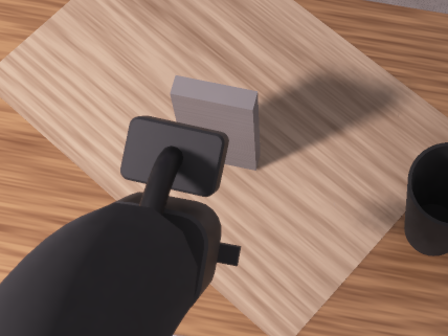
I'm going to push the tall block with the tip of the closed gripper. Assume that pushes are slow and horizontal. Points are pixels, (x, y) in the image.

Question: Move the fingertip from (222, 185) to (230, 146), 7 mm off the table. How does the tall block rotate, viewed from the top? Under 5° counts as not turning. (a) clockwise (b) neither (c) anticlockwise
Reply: c
